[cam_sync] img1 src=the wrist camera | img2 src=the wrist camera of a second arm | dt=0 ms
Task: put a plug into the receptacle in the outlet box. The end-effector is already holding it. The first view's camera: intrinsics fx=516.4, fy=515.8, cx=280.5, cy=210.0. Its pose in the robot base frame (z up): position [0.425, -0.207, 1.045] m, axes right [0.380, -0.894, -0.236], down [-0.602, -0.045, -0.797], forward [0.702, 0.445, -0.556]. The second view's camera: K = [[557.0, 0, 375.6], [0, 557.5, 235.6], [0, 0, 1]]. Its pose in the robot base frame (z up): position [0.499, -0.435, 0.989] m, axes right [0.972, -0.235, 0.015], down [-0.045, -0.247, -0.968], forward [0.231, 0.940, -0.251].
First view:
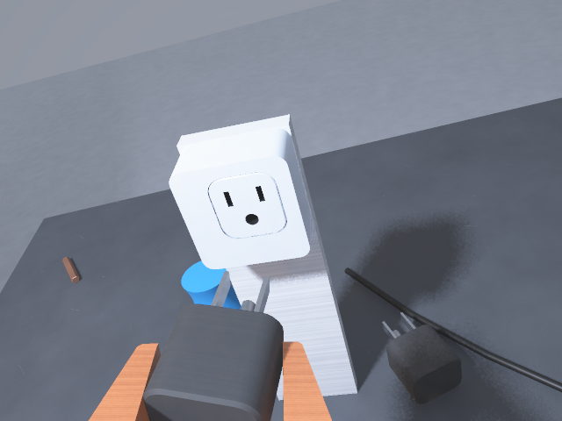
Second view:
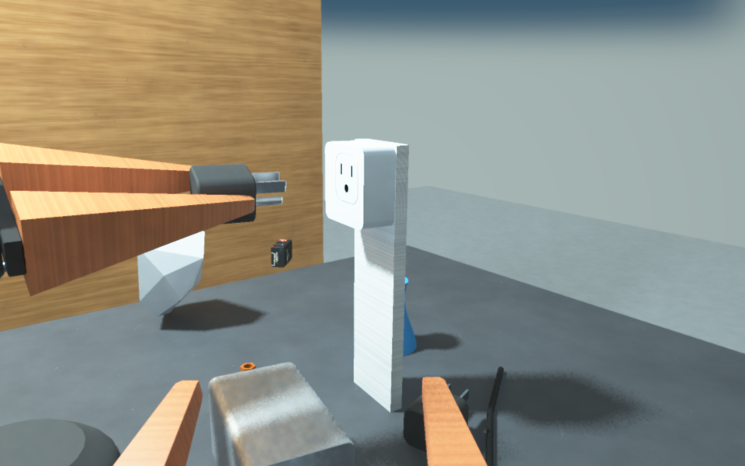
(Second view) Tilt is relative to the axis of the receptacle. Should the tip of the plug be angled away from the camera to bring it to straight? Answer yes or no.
yes
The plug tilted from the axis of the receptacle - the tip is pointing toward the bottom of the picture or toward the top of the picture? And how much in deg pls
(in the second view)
Down, 1°
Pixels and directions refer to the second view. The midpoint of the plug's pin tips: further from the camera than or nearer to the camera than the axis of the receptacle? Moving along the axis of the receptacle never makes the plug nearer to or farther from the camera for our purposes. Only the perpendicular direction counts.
Nearer
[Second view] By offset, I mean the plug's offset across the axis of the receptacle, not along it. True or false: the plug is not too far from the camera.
True
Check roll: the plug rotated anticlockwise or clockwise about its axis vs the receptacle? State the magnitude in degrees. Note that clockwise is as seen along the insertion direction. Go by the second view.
Clockwise, 13°
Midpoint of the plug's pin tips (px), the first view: [248, 291]
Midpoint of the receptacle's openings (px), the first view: [247, 207]
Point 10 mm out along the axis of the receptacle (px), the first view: [244, 222]
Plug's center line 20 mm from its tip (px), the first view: [231, 341]
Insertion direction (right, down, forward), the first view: [0.06, -0.58, 0.81]
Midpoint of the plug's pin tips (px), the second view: [282, 190]
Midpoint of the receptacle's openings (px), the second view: [346, 178]
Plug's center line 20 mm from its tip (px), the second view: [245, 192]
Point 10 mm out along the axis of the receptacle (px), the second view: [331, 179]
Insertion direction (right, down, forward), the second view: [0.84, -0.12, 0.53]
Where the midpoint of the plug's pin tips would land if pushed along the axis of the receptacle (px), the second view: [350, 184]
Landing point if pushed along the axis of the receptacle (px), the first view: [261, 211]
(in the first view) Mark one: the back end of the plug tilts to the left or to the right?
left
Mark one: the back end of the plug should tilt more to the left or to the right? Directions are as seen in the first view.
right
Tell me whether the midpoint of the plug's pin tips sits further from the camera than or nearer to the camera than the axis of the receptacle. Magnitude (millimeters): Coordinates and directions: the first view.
Further, 0.7 mm
